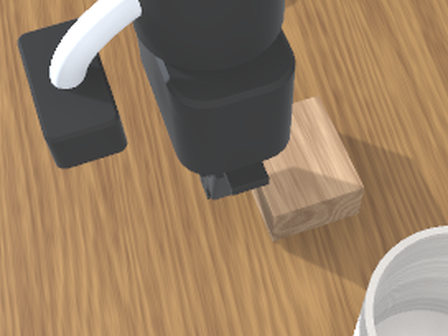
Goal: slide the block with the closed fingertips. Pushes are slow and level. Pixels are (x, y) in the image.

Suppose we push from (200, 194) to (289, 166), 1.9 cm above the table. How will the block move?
It slides along with almost no turn.
